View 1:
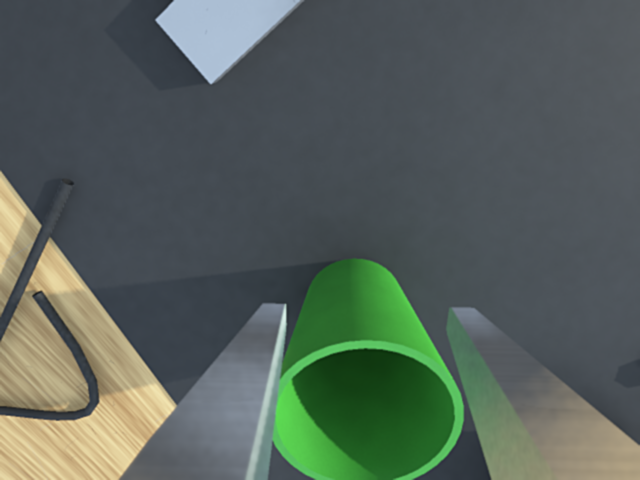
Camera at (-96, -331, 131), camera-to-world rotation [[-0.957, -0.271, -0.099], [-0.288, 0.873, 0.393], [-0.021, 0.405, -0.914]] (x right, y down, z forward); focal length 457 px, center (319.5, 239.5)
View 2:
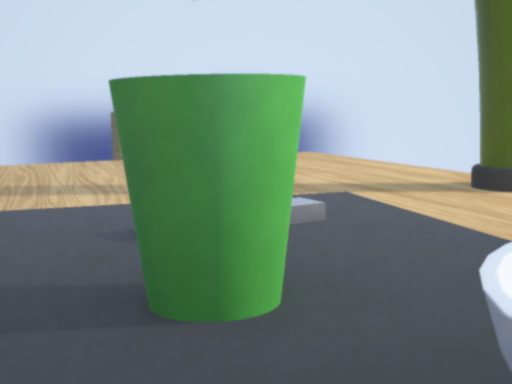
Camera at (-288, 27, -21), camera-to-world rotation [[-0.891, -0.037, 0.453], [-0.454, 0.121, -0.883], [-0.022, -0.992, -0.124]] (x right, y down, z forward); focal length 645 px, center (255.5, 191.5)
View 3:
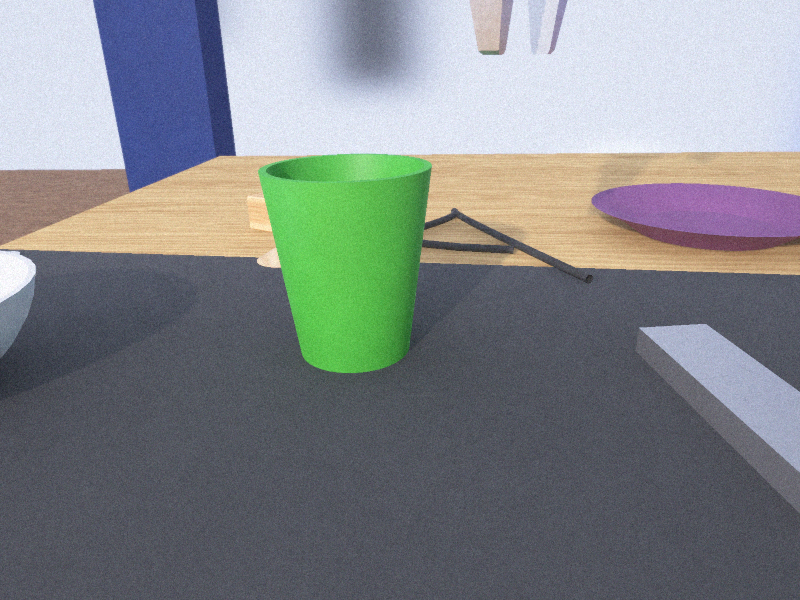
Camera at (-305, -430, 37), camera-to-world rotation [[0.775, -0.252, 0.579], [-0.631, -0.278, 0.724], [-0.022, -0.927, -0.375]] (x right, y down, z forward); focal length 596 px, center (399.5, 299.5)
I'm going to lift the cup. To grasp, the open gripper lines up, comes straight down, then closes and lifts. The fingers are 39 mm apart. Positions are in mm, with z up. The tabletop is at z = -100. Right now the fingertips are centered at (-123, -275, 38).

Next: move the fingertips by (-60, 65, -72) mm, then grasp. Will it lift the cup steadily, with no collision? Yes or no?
Yes

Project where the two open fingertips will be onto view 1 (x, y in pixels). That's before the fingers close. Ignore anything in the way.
(390, 376) and (476, 378)

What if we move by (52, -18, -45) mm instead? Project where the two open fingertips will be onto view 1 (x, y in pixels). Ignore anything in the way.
(149, 142) and (276, 144)

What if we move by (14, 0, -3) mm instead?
(231, 292) and (390, 296)

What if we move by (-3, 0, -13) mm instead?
(300, 290) and (446, 293)

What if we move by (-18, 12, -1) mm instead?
(341, 367) and (492, 371)

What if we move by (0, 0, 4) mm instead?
(284, 324) and (452, 328)

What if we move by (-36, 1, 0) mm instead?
(422, 353) and (579, 356)

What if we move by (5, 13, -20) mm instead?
(265, 306) and (399, 309)

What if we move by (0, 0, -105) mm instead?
(306, 185) and (393, 187)
